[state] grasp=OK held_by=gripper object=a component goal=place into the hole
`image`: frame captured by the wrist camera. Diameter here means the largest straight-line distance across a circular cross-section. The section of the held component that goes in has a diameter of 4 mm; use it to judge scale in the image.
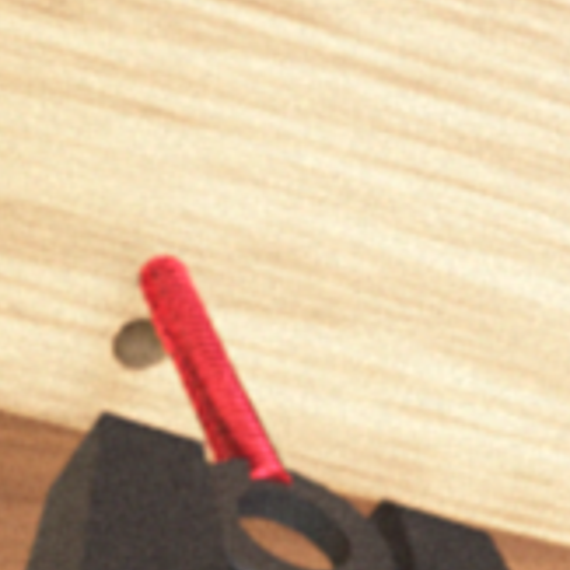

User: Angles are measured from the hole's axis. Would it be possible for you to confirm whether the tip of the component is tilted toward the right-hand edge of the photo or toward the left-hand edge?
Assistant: It is tilted toward the left-hand edge.
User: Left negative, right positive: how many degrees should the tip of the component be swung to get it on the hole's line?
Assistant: 4°
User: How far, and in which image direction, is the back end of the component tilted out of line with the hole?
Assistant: 4° to the right
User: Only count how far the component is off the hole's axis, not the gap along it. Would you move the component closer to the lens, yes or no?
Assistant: No
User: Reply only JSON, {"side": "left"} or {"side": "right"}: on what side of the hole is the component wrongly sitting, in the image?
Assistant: {"side": "right"}
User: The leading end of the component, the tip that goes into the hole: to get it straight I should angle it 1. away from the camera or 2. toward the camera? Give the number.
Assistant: 1
